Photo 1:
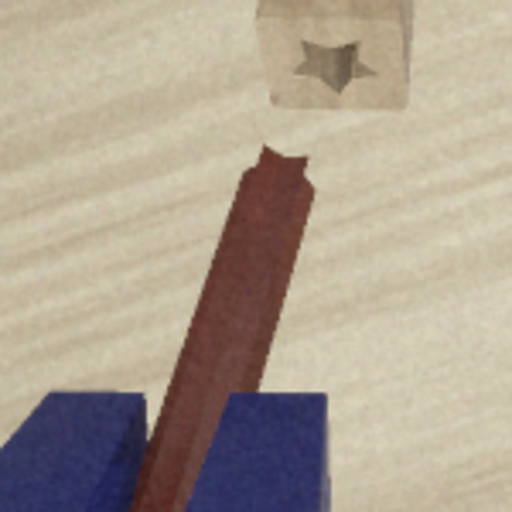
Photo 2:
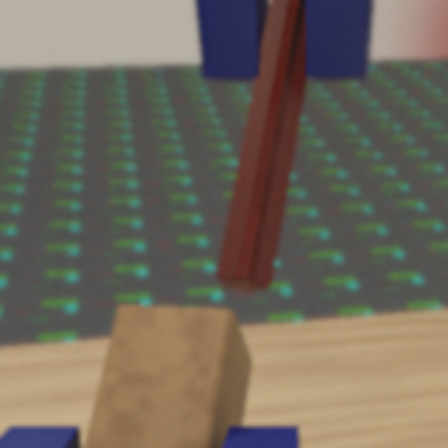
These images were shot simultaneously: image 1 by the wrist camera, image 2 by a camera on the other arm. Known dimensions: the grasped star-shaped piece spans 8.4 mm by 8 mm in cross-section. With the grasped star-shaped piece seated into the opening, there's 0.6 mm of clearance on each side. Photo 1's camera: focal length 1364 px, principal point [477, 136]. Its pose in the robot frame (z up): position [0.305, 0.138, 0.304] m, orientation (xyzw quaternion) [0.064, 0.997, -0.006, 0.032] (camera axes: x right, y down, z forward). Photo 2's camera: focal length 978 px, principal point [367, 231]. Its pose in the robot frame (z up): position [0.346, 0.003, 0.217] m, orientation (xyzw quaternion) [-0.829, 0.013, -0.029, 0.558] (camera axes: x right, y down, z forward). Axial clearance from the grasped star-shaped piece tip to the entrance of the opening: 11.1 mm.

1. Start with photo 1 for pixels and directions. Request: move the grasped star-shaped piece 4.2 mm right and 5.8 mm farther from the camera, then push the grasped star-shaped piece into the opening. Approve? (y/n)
No. That move goes the wrong way. Swing the grasped star-shaped piece's back end 6.7° right and 12.0° farther from the camera, pivoting on its tip. Turn it 13.3° counterclockwise, as seen from its back end. Shift the grasped star-shaped piece 4.2 mm right and 5.8 mm closer to the camera. Then push it straight in.
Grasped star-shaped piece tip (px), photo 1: [282, 171]
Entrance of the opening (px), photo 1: [333, 66]
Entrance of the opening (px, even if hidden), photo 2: [187, 335]
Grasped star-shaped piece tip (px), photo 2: [241, 286]
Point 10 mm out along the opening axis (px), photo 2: [199, 274]
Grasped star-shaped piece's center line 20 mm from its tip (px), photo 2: [264, 164]
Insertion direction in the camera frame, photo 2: [-0.07, 0.83, -0.55]
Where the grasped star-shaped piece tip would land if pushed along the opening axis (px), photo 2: [230, 353]
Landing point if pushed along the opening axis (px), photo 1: [293, 91]
